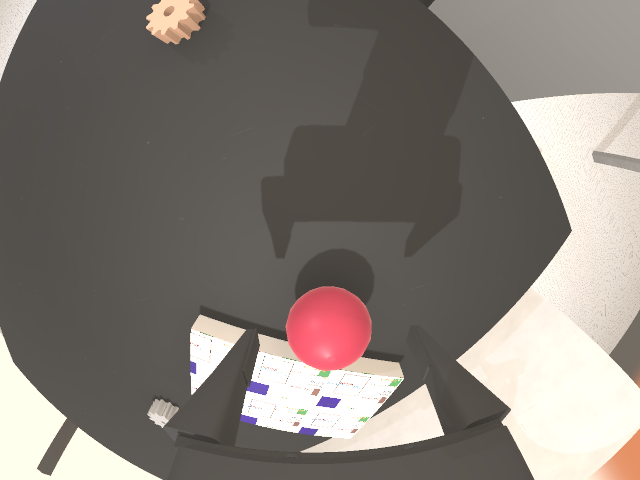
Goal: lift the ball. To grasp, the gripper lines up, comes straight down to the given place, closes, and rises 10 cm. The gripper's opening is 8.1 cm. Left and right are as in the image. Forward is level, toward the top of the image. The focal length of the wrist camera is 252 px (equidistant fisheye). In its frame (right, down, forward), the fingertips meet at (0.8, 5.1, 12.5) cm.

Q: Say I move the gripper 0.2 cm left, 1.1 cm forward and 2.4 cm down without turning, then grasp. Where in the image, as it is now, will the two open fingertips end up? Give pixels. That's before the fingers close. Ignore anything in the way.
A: (260, 296) and (395, 295)

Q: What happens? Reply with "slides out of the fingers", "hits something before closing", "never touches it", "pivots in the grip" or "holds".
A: slides out of the fingers
